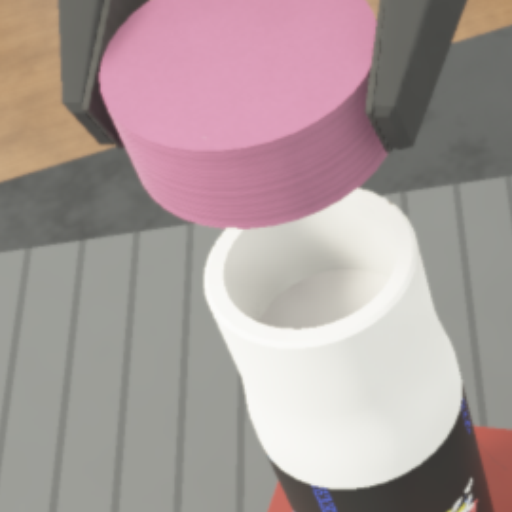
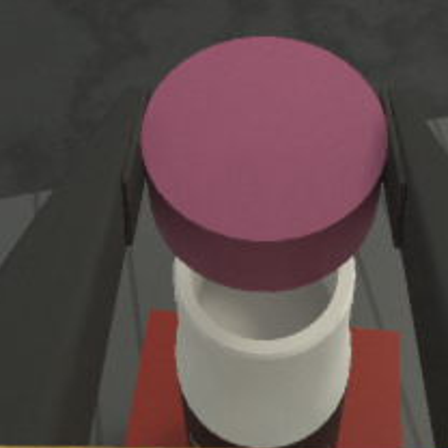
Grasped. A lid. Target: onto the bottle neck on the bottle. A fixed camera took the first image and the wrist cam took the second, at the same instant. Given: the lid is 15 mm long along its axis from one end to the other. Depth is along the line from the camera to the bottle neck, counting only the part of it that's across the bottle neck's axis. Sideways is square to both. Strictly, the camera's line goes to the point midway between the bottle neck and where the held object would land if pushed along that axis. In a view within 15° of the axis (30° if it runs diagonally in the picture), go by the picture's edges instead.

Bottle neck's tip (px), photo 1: [310, 260]
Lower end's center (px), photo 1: [268, 132]
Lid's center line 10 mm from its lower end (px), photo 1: [249, 79]
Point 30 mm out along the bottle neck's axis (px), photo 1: [261, 120]
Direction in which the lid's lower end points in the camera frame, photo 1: [0.05, 0.62, 0.78]
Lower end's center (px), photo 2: [263, 184]
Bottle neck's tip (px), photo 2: [264, 266]
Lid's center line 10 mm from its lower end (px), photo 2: [264, 147]
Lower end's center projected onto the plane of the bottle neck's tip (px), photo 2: [263, 267]
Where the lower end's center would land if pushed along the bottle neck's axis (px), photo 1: [311, 258]
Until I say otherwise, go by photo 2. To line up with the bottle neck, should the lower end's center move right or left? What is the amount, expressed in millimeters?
Right, 0.1 mm
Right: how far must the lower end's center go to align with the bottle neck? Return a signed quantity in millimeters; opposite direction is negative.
0.1
